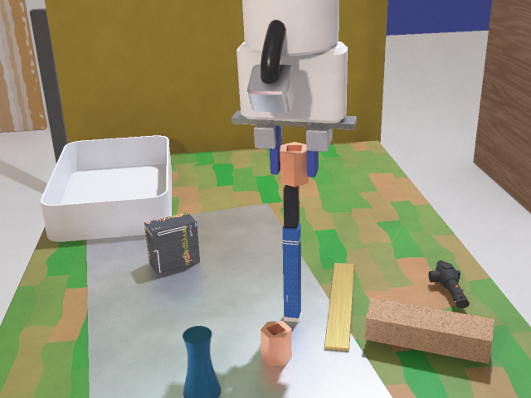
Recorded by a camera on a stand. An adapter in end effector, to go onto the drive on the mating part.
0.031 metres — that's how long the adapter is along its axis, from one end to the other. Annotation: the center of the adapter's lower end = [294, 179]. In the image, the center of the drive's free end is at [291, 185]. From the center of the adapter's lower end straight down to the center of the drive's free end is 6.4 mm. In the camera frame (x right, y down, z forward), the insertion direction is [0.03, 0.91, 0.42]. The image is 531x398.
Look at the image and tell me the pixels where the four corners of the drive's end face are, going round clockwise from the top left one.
[286, 182], [297, 183], [296, 188], [284, 187]
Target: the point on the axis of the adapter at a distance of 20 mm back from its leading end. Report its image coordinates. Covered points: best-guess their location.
[294, 159]
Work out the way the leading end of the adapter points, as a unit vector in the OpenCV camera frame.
[0.05, 0.88, 0.47]
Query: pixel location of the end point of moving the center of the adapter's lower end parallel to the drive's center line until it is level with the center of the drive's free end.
[294, 186]
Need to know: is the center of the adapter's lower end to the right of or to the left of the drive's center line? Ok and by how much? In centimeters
0.33 cm right
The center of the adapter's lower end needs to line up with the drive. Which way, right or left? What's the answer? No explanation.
Left
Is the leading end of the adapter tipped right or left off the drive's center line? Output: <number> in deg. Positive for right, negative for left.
1
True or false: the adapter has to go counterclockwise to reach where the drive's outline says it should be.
False.
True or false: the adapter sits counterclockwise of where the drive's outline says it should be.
True.
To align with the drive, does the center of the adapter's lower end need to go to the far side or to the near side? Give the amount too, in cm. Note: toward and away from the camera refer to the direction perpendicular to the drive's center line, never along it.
Hard to tell from this view: somewhere between 0.00 cm and 1.00 cm to the far side. A closer look or another angle would help.
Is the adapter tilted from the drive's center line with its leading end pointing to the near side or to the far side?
Far side
